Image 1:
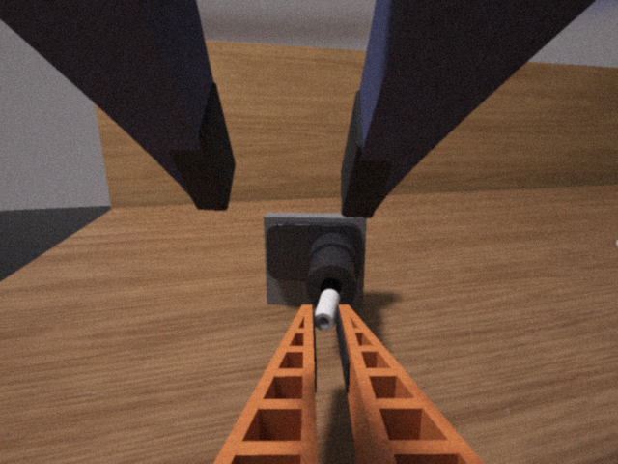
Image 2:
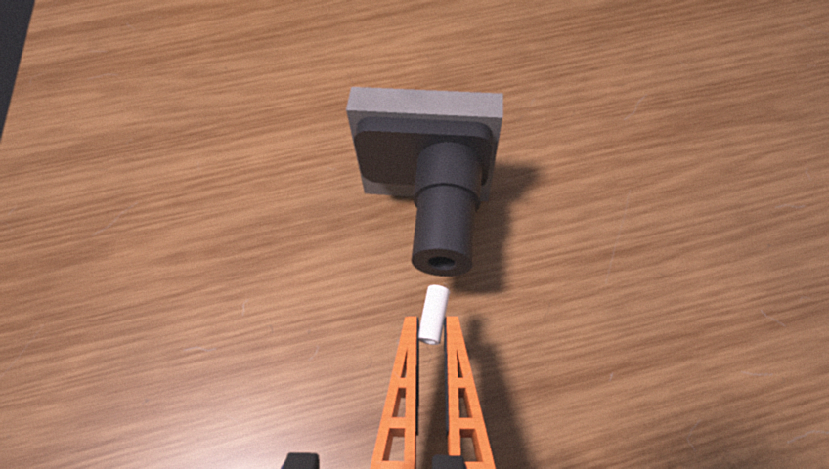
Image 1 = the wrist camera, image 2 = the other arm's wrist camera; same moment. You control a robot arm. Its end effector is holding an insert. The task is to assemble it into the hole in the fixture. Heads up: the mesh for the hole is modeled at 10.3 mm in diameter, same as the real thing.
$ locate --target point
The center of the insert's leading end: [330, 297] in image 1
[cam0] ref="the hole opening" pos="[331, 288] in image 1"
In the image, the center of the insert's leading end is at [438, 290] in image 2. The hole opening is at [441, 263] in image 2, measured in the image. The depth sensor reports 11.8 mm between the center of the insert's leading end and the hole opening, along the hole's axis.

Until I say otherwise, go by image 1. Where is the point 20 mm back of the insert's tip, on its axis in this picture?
[323, 321]
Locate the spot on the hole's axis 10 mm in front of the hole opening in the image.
[330, 298]
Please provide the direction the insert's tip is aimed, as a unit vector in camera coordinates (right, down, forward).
[0.19, -0.29, 0.94]
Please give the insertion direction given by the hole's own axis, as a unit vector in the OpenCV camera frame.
[0.08, -0.26, 0.96]
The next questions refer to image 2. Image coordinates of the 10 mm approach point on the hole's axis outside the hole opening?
[439, 286]
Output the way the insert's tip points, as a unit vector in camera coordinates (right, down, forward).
[0.21, -0.87, 0.45]
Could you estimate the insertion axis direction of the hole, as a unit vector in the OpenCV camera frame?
[0.10, -0.86, 0.49]
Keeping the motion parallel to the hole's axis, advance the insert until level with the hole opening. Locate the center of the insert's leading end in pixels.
[441, 262]
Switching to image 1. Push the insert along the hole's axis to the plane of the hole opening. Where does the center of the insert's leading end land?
[330, 286]
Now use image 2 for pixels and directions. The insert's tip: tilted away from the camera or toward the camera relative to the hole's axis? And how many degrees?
toward, 2°
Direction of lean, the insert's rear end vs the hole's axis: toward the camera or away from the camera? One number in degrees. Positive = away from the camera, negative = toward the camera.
+2
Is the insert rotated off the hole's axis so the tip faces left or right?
right
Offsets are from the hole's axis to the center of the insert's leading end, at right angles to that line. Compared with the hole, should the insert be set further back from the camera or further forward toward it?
Further back
